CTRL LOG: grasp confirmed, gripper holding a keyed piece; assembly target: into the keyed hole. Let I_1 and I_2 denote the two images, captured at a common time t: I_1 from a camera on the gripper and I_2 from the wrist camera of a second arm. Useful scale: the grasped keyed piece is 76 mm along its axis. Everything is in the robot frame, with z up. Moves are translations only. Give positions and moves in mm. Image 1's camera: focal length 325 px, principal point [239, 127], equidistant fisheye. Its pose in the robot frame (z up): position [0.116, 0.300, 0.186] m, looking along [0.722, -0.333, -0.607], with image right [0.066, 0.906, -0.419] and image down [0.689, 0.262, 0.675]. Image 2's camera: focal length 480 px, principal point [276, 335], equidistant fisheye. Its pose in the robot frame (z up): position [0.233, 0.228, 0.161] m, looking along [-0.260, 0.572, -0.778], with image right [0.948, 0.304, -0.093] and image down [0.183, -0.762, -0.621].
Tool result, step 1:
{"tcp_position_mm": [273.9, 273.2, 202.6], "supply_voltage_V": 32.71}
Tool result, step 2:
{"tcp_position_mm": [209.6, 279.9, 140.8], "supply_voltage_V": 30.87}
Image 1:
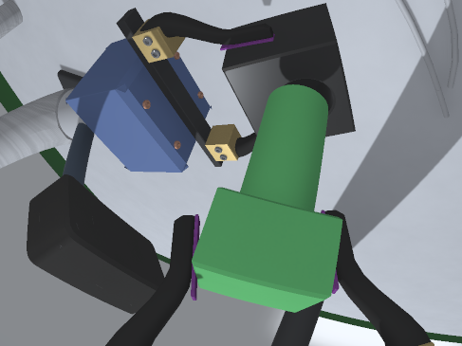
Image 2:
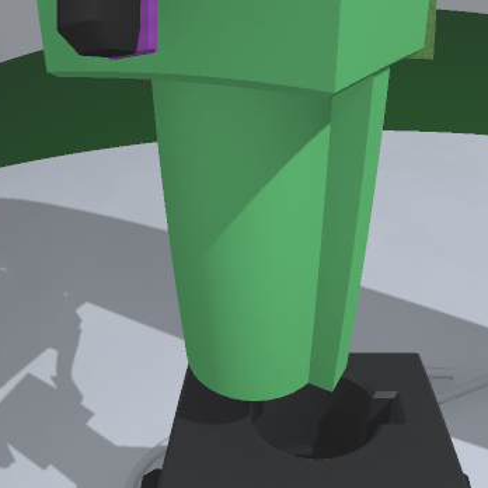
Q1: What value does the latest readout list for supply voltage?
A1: 30.87 V
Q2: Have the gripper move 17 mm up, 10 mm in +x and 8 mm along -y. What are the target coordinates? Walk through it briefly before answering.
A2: Now at [209.6, 279.9, 140.8]
Move by [10.0, -8.0, 17.0]
x: 209.6 + 10.0 = 219.6
y: 279.9 - 8.0 = 271.9
z: 140.8 + 17.0 = 157.8
So: [219.6, 271.9, 157.8]
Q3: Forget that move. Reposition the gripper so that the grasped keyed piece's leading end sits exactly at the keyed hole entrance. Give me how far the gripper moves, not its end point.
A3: [11.1, -0.6, -15.5]
